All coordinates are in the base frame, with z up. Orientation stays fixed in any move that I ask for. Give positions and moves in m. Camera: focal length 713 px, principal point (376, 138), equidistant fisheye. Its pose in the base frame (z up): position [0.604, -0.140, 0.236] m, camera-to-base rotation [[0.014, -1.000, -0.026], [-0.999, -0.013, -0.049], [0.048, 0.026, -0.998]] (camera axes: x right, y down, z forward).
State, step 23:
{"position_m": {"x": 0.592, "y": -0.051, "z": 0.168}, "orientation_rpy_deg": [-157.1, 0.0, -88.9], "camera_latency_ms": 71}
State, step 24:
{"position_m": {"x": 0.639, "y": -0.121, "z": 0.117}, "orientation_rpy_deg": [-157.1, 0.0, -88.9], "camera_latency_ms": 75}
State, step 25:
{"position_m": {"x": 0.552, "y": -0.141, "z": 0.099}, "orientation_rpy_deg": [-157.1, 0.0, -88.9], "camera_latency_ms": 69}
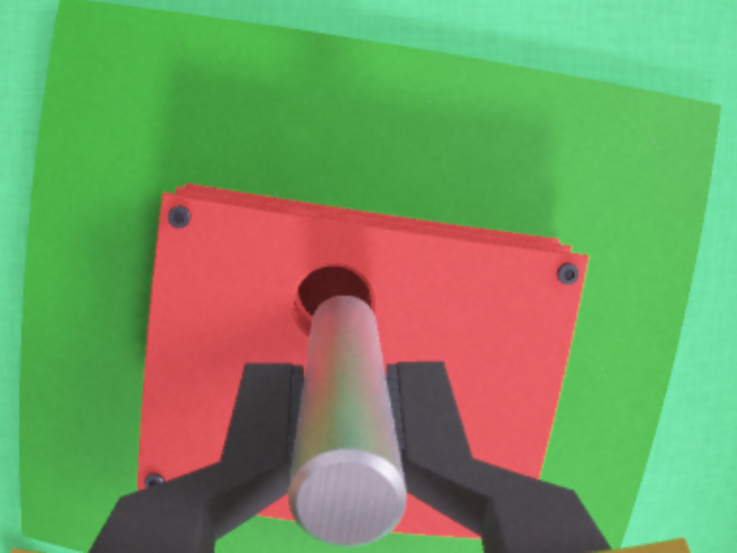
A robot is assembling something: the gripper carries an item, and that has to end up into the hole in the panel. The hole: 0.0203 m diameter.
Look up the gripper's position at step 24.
{"x": 0.639, "y": -0.121, "z": 0.117}
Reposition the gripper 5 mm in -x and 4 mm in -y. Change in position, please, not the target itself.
{"x": -0.005, "y": -0.004, "z": 0.000}
